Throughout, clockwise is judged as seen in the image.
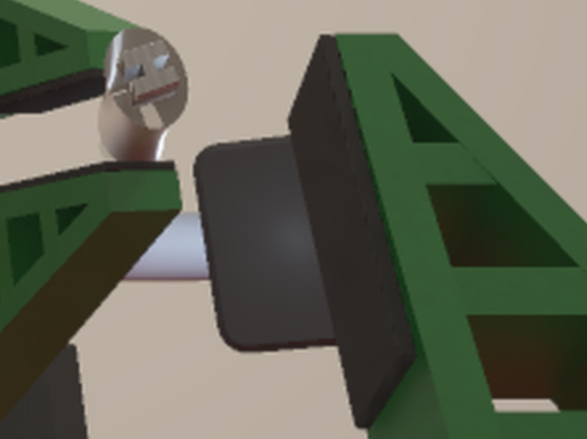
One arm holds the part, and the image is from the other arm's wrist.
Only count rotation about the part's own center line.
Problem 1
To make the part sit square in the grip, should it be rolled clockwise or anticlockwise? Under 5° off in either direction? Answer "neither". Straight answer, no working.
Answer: Clockwise
